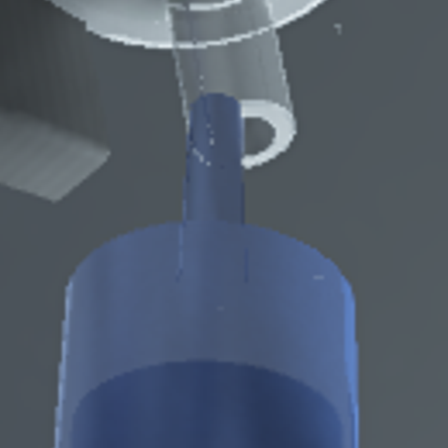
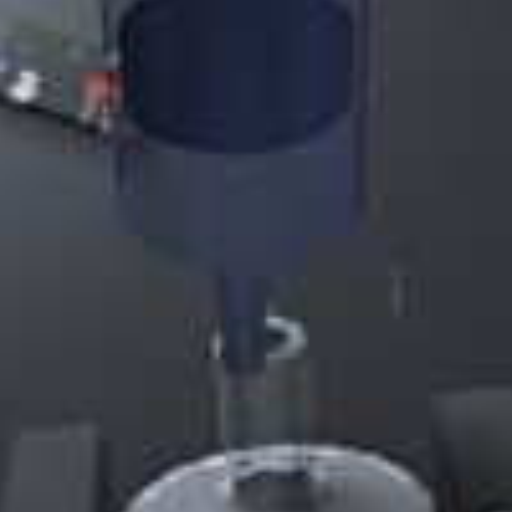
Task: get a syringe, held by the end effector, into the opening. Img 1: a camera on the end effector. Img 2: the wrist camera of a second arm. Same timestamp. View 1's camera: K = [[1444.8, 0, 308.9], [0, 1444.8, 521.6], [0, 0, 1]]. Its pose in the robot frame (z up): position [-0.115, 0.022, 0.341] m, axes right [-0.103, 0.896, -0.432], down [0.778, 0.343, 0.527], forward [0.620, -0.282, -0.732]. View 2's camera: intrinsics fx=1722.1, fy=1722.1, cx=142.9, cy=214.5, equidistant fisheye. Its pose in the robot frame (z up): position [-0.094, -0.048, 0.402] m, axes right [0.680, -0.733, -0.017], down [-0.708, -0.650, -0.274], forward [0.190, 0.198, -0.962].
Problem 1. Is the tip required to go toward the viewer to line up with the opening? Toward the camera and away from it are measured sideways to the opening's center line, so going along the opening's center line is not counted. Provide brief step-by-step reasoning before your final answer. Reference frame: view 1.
View 1: tip at [216, 111], opening at [243, 138]
View 2: tip at [243, 362], opening at [260, 338]
Let g be the gap along the axis, d the offset away from view 1's camera, and s the offset to the right in view 1
s ≈ -1.9 mm
In view 1 it looks -2.6 mm out along the axis: 0.81 g + 0.59 d + 0.01 s = -2.6
In view 2 it looks -1.8 mm across the axis (right is positive): 0.64 d - 0.77 s = -1.8
Solving: g = 0.5 mm, d = -5.1 mm
=> No
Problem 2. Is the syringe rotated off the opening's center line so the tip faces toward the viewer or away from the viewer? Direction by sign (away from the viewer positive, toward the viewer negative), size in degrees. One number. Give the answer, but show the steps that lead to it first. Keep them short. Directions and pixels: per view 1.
If it were straight, the syringe would be seen about 53° from end-on
It's seen about 48° from end-on
Its rear end leans 53 - 48 = 5° toward the viewer, so its tip points away from the viewer
=> +5
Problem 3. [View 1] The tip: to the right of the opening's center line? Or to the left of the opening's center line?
Left
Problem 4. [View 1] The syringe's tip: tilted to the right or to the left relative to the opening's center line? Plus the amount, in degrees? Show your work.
Tip at [216, 111]
30 mm back along its center line: [208, 416]
If it were straight, that would be at [276, 428]
The difference has a component of 63.1 px to the left
At about 13.11 px/mm, that's 63.1 / 13.11 = 4.8 mm
Its rear end leans asin(4.8 / 30) = 9° that way, so its tip points to the right
=> Right, 9°
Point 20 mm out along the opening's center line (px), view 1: [282, 336]
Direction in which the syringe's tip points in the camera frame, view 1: [-0.01, -0.89, 0.45]
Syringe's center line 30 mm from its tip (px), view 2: [237, 103]
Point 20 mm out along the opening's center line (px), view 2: [244, 157]
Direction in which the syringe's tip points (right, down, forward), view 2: [0.05, 0.80, 0.60]
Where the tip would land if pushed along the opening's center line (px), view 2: [244, 366]
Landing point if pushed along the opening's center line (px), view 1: [215, 106]
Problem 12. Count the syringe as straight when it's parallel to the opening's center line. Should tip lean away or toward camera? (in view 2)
toward
